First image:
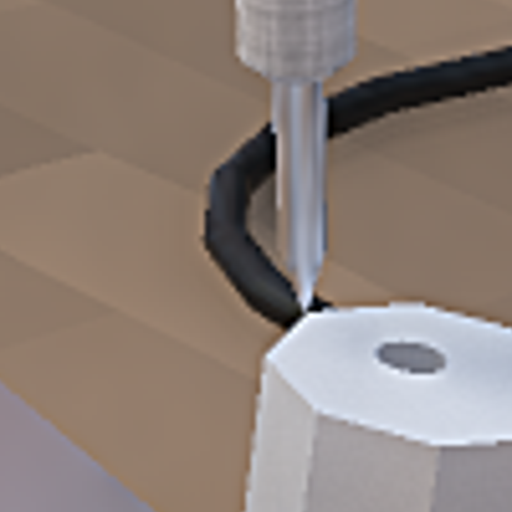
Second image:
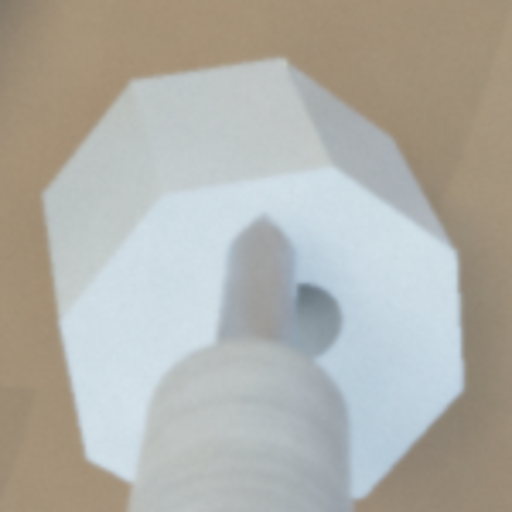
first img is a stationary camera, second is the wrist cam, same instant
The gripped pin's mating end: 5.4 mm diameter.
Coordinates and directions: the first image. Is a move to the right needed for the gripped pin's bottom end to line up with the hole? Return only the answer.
yes

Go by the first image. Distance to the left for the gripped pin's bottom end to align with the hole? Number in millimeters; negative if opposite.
-13

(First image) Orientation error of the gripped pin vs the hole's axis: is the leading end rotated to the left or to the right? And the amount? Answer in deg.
8° right

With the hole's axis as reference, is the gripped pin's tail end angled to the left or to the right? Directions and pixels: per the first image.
left

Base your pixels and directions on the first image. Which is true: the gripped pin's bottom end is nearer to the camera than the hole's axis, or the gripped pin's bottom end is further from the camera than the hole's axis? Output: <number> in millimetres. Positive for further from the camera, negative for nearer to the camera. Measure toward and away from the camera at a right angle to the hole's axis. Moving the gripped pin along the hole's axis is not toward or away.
+2

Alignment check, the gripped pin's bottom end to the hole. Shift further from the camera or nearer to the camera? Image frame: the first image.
nearer

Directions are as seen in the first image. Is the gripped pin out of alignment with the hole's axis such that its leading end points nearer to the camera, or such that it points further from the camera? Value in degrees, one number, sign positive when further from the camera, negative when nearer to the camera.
+9
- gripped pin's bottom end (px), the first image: [305, 306]
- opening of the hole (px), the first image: [412, 357]
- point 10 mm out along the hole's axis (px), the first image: [424, 277]
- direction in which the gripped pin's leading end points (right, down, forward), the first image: [0.10, 0.86, 0.51]
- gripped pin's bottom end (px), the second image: [264, 216]
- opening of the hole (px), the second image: [296, 324]
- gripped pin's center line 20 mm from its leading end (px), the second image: [255, 330]
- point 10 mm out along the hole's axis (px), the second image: [318, 386]
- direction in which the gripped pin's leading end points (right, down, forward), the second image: [-0.03, -0.47, 0.88]
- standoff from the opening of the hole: 4 mm
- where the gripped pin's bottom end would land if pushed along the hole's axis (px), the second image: [257, 197]
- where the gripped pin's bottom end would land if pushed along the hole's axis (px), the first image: [301, 335]
